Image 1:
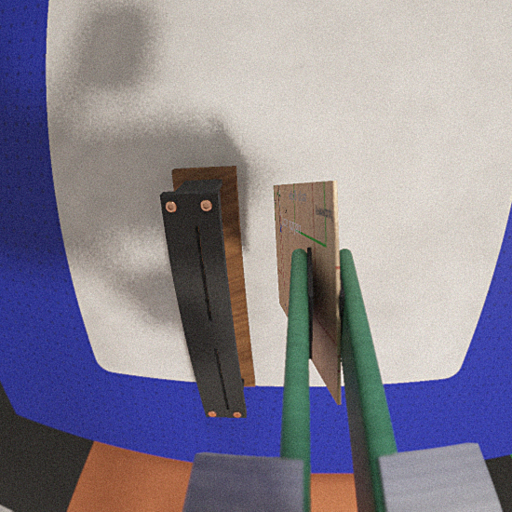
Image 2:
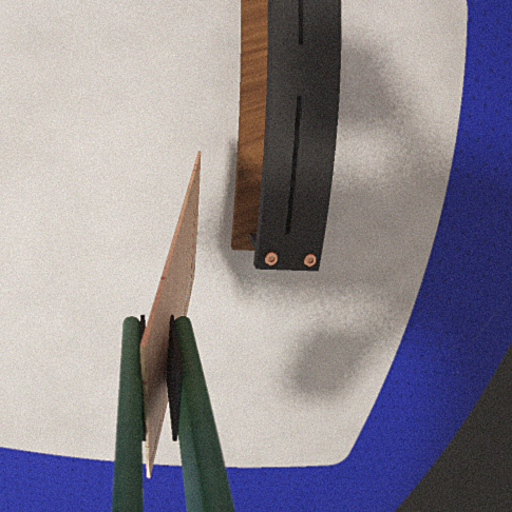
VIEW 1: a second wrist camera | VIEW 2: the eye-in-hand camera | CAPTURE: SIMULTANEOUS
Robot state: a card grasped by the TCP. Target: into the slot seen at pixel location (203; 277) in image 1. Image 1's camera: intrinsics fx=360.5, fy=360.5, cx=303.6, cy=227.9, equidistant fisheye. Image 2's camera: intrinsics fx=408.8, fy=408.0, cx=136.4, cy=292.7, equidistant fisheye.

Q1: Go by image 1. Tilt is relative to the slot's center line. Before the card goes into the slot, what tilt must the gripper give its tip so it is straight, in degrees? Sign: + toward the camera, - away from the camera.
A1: +18°

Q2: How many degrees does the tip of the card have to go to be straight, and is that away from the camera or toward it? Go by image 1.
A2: 18°, toward the camera

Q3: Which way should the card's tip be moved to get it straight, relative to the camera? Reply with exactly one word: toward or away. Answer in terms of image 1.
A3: toward

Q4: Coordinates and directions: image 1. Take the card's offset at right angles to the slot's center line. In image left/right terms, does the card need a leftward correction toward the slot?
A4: Yes

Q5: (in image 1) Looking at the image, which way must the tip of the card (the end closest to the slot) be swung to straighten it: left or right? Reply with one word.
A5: right

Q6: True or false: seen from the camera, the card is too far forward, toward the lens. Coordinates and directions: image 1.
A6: True
